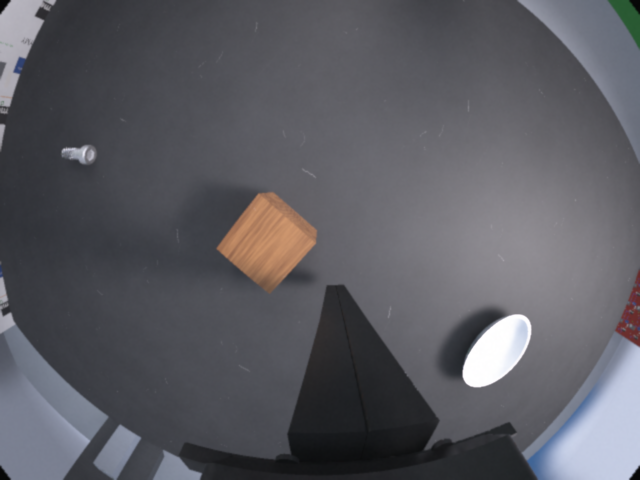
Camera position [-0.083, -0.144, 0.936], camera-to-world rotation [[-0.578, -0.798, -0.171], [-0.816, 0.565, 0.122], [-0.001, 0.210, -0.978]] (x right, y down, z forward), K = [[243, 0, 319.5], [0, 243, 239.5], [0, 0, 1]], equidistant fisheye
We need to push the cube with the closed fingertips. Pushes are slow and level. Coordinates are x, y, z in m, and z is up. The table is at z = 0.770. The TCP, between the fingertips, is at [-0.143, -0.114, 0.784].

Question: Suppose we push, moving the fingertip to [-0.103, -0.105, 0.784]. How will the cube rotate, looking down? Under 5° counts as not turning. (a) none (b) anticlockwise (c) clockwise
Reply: a

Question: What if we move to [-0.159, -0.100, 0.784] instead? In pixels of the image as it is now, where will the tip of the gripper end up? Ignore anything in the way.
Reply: [331, 315]
